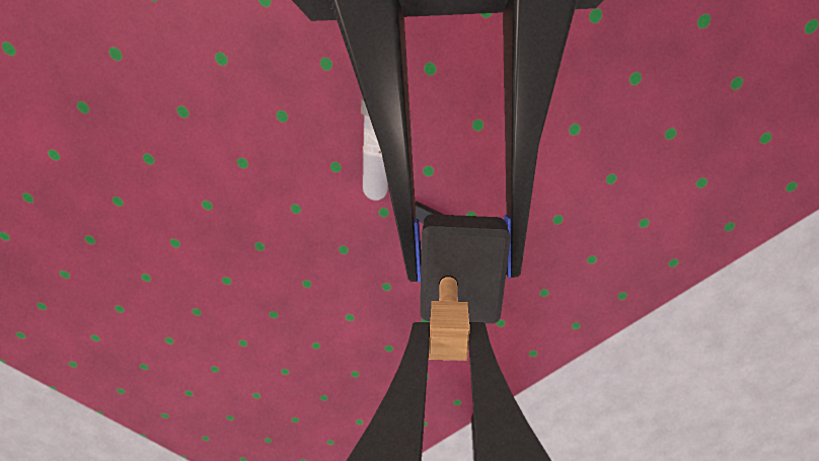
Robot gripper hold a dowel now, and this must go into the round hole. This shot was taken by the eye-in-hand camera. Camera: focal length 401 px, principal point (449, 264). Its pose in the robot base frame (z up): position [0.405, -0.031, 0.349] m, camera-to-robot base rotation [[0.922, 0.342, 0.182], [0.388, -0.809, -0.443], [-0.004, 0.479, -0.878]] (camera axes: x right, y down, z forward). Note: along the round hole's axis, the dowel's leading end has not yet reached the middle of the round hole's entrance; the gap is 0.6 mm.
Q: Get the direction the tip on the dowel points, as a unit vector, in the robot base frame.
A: [0.01, -0.04, -1.00]
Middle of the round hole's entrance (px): (448, 283)
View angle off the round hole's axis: 29.4 deg
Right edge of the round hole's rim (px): (457, 284)
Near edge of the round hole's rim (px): (448, 275)
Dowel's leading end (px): (448, 284)
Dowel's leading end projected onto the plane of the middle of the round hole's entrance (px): (448, 284)
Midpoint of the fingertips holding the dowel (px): (449, 326)
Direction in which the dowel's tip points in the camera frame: [-0.01, -0.44, 0.90]
